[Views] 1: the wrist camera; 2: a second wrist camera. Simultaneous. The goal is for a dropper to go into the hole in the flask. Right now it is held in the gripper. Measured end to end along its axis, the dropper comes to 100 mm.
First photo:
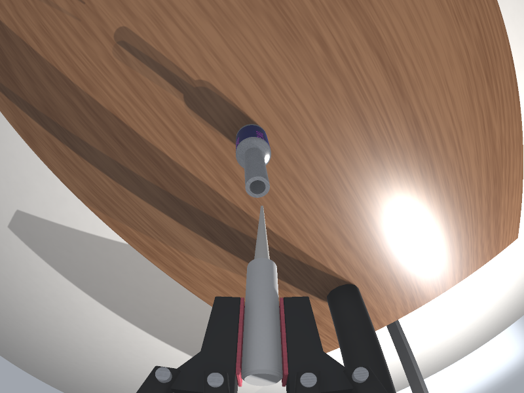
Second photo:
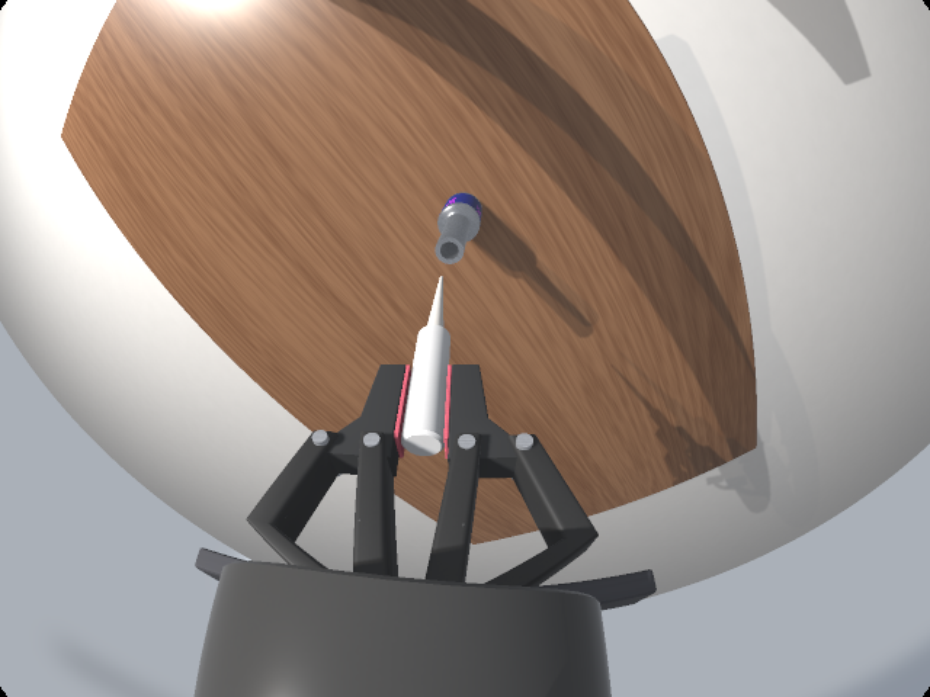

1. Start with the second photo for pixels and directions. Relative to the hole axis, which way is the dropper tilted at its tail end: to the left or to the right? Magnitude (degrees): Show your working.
Tip at (441, 277)
50 mm back along its center line: (434, 338)
If it were straight, that would be at (423, 333)
The difference has a component of 11.4 px to the right
At about 2.6 px/mm, that's 11.4 / 2.6 = 4.4 mm
Its tail end leans asin(4.4 / 50) = 5° that way, so its tip points to the left
=> Right, 5°
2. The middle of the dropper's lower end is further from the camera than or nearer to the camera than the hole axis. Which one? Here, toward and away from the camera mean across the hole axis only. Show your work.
The second photo: tip at (441, 277), hole at (449, 250)
The first photo: tip at (262, 206), hole at (257, 187)
Let g be the gap along the axis, d the offset away from the second photo's camera, and s the offset to the right in the second photo
s ≈ 0.4 mm
In the second photo it looks 13.9 mm out along the axis: 0.38 g + 0.93 d = 13.9
In the first photo it looks 11.3 mm out along the axis: 0.51 g - 0.79 d - 0.36 s = 11.3
Solving: g = 27.9 mm, d = 3.5 mm
=> Further
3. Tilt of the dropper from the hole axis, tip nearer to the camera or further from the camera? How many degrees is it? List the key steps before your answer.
If it were straight, the dropper would be seen about 26° from end-on
It's seen about 28° from end-on
Its tail end leans 28 - 26 = 2° further from the camera, so its tip points nearer to the camera
=> Nearer, 2°
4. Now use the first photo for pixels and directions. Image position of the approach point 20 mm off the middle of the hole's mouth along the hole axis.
(259, 204)
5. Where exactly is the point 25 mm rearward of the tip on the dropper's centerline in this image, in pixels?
(262, 233)
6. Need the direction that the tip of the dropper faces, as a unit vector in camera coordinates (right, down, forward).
[0.00, -0.50, 0.87]
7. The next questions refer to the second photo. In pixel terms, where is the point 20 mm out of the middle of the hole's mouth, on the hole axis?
(444, 264)
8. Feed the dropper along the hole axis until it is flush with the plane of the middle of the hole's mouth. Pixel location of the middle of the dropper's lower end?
(448, 256)
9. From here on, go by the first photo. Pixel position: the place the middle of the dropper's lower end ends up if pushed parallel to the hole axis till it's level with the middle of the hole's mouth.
(258, 182)
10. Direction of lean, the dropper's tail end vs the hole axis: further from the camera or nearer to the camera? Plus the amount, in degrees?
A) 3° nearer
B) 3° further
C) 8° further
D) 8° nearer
A
